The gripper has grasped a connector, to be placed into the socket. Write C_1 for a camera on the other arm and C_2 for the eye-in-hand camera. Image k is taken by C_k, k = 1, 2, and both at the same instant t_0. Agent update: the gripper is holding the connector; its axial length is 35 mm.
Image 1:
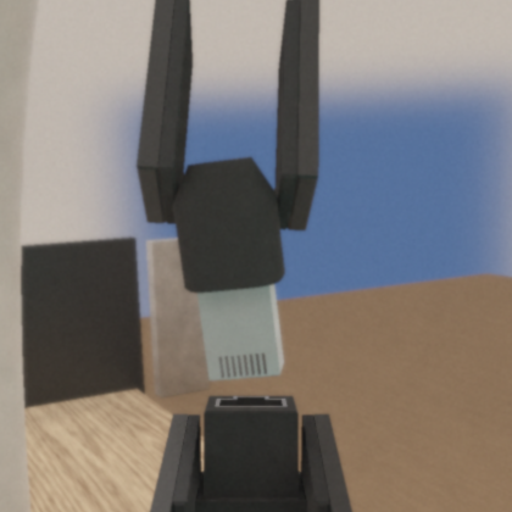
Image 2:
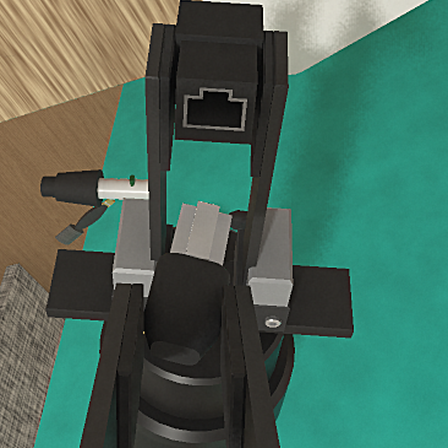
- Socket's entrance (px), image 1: [251, 402]
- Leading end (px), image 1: [247, 372]
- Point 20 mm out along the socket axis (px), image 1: [251, 300]
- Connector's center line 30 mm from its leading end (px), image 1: [223, 190]
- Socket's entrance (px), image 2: [214, 113]
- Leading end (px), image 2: [205, 217]
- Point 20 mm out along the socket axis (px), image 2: [211, 172]
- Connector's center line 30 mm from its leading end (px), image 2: [179, 332]
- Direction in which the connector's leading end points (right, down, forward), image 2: [0.18, -0.71, 0.68]
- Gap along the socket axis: 9.3 mm
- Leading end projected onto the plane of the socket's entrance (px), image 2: [206, 190]
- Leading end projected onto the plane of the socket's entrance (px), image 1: [247, 428]
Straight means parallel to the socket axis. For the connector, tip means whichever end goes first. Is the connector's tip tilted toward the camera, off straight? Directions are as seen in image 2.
Yes.
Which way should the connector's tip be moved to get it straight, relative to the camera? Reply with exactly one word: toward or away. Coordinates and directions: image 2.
away
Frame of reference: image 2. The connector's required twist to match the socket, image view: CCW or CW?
CCW
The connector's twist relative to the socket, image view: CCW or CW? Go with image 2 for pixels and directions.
CW
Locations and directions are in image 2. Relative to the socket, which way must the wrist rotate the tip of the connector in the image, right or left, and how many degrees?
Left, 7 degrees
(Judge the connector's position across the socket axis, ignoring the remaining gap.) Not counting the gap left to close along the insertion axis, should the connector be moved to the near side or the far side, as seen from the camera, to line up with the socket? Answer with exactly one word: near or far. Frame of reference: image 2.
near
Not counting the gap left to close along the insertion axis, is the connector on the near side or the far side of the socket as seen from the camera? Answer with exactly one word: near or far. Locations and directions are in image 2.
far
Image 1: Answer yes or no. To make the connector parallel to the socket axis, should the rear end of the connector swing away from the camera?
Yes
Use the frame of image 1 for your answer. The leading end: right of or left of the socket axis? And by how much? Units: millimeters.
Left, 0.6 mm
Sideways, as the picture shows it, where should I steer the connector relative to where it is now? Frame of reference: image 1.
Further right
